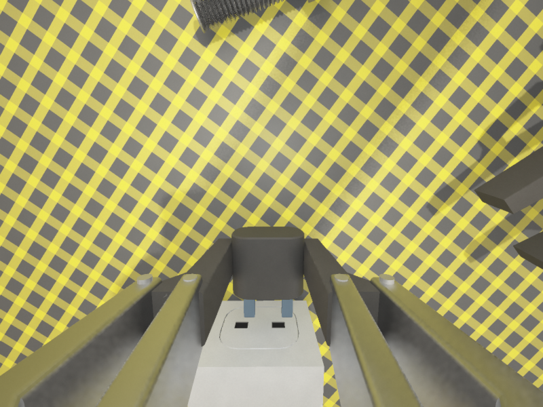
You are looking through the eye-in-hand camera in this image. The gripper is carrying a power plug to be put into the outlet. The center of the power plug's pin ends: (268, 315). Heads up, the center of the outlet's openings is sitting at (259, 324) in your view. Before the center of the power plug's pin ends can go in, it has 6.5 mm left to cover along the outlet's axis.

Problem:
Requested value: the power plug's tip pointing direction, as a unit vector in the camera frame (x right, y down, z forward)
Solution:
[0.00, 0.99, 0.14]
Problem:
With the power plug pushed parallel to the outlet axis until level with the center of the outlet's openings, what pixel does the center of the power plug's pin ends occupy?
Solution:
(268, 325)
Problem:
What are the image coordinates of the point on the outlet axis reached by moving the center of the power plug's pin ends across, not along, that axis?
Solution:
(259, 314)
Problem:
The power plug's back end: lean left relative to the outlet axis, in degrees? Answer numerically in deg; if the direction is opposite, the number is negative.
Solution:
0
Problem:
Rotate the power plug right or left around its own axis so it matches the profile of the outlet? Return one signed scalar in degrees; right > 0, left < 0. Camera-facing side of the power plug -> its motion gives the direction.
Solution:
0
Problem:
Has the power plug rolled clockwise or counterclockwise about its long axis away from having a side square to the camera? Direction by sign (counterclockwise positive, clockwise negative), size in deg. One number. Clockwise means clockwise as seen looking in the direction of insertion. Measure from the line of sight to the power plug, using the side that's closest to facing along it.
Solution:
-1
